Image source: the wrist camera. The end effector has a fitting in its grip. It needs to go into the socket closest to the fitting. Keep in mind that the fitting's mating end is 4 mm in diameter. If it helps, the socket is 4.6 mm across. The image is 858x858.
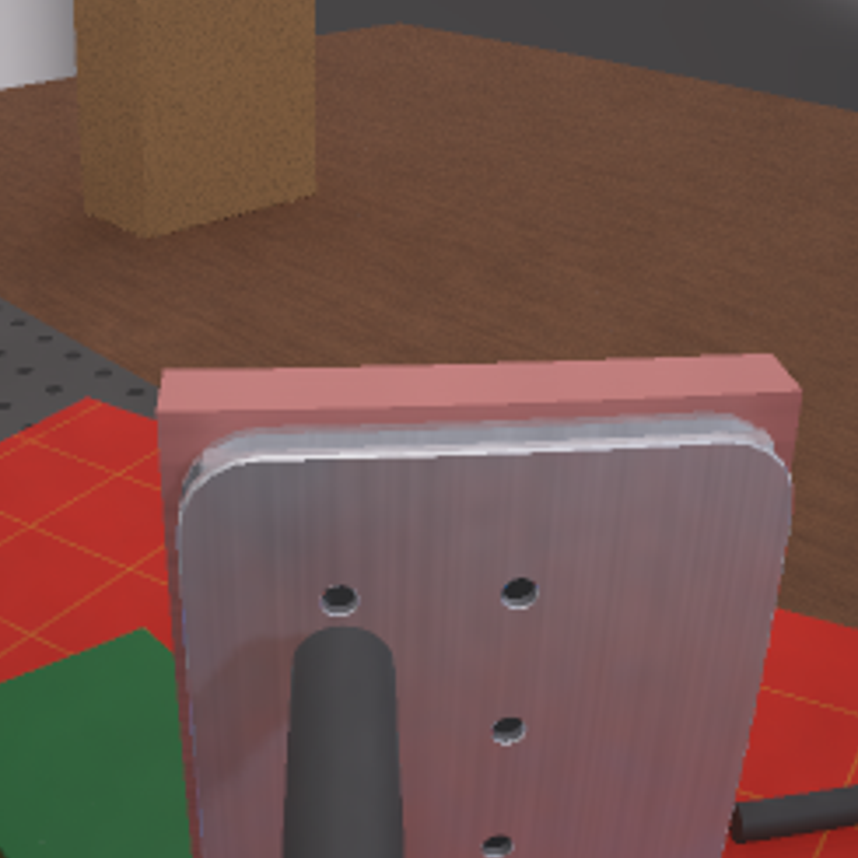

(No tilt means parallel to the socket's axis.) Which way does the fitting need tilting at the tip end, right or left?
Left
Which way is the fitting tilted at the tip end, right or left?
Right
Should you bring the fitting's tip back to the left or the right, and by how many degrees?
The left, 3°
